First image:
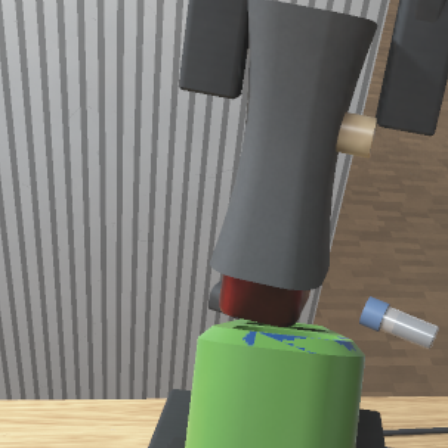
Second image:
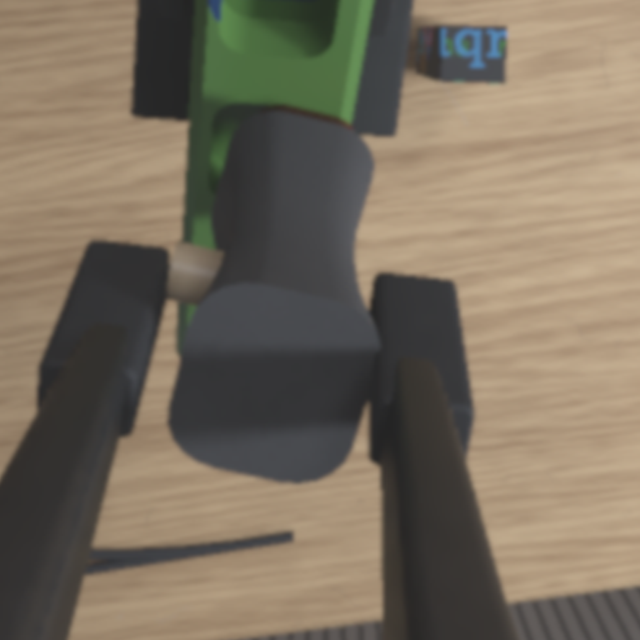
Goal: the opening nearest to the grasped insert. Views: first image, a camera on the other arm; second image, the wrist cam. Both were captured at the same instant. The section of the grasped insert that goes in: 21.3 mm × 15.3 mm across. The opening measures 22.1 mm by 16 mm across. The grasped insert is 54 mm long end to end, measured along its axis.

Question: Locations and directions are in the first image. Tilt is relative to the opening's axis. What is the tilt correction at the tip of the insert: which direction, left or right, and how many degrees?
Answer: Right, 3°

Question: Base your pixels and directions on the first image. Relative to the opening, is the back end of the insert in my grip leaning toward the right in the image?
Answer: Yes

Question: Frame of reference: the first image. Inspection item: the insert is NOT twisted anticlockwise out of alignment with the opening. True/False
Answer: True

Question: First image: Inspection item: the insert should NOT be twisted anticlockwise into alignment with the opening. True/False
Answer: False

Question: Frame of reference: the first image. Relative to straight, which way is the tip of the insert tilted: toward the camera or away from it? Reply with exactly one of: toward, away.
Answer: away

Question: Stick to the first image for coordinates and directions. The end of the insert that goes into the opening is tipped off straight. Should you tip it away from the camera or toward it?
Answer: toward

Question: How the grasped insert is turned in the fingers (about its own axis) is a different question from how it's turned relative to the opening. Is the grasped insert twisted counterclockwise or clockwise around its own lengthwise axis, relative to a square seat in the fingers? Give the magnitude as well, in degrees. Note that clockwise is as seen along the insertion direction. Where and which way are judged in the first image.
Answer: 7 degrees clockwise

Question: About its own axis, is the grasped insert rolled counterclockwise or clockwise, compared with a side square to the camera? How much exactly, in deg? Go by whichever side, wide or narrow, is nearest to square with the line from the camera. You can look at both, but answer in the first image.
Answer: 9 degrees clockwise

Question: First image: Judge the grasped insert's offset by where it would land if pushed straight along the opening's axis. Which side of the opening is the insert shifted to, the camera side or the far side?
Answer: The camera side, 1.6 mm.

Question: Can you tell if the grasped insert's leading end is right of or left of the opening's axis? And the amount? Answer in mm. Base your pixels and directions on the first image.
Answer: 4.8 mm left

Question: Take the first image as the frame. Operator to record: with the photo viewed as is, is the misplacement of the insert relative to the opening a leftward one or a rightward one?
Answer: Leftward

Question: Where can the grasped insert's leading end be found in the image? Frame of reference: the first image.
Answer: (265, 304)

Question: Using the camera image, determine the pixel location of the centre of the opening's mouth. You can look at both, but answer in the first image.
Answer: (286, 327)

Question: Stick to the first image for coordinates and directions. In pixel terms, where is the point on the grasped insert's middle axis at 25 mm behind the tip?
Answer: (286, 179)

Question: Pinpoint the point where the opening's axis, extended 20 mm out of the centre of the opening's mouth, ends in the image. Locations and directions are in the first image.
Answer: (298, 227)

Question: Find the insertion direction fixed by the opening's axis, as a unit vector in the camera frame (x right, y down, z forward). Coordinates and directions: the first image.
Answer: [-0.11, 0.99, -0.03]

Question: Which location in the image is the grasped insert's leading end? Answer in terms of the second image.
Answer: (294, 170)

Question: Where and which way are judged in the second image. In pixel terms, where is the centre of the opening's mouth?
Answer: (262, 156)

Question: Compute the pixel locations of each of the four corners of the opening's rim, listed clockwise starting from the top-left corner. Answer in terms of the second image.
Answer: (214, 100), (323, 108), (307, 207), (206, 200)

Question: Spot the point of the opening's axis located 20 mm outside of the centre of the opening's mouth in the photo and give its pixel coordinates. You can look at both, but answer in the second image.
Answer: (258, 257)

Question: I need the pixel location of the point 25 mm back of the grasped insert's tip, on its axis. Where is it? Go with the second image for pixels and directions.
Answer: (285, 253)

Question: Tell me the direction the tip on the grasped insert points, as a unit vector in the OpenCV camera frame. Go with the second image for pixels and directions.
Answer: [0.02, -0.37, 0.93]

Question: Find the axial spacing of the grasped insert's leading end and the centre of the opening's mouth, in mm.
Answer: 4.0

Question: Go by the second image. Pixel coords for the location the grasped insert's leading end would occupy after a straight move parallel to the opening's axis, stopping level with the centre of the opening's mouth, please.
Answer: (294, 151)

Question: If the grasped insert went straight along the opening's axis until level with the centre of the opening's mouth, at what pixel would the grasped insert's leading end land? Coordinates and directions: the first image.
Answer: (262, 324)
